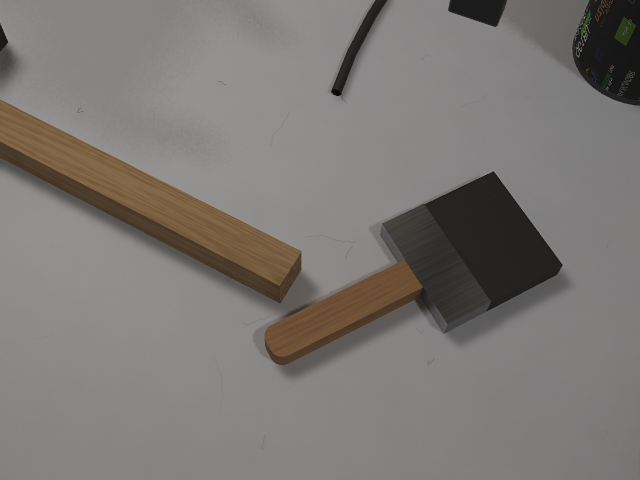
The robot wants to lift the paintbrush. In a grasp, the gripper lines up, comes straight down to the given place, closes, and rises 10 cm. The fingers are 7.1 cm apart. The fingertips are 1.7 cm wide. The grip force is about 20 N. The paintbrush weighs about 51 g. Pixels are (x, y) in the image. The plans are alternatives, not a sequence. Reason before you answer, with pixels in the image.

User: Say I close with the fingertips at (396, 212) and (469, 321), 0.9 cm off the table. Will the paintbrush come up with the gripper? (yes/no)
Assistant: Way in: clear.
The fingers overlap it by 0.4 cm from their tips.
Width at the pads: 6.3 cm
Once gripped, the pads press on it head-on.
Weight: about 51 g
Center of mass: (430, 269), 0.1 cm horizontally from the middle of where it's gripped
The pads can hold that.
Answer: yes

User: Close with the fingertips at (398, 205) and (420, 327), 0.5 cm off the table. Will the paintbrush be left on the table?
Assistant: Way in: clear.
The fingers overlap it by 0.8 cm from their tips.
Width at the pads: 5.2 cm
Once gripped, the pads press on it about 20° from head-on.
Weight: about 51 g
Center of mass: (430, 269), 1.1 cm horizontally from the middle of where it's gripped
The pads can hold that.
Answer: No

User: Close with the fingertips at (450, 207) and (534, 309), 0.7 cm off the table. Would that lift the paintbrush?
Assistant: Way in: a finger hits the paintbrush at (438, 209).
Answer: No.

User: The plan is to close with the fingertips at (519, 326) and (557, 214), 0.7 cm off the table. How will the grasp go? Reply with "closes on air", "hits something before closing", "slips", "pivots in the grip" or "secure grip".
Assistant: Way in: clear.
The fingers overlap it by 0.5 cm from their tips.
They meet a corner or a slope.
That's too steep for friction to hold.
Answer: slips

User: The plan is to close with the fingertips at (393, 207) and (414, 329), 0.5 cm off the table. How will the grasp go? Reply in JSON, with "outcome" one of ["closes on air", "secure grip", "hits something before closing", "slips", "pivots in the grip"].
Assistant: Way in: clear.
The fingers overlap it by 0.8 cm from their tips.
Width at the pads: 5.1 cm
Once gripped, the pads press on it about 20° from head-on.
Weight: about 51 g
Center of mass: (430, 269), 1.4 cm horizontally from the middle of where it's gripped
The pads can hold that.
Answer: {"outcome": "secure grip"}
